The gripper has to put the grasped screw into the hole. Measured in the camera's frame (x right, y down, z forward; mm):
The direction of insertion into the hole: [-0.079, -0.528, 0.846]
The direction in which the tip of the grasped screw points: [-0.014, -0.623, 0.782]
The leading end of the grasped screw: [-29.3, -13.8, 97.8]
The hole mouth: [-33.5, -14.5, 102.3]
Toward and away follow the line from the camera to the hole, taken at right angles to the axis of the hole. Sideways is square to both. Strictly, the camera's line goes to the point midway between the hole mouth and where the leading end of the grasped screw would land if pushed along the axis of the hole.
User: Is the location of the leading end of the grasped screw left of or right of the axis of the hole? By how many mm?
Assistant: 2.4 mm right

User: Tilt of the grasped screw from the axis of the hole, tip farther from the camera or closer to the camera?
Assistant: closer

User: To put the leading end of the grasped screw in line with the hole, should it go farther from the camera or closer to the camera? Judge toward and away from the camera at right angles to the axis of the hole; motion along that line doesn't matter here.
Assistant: farther
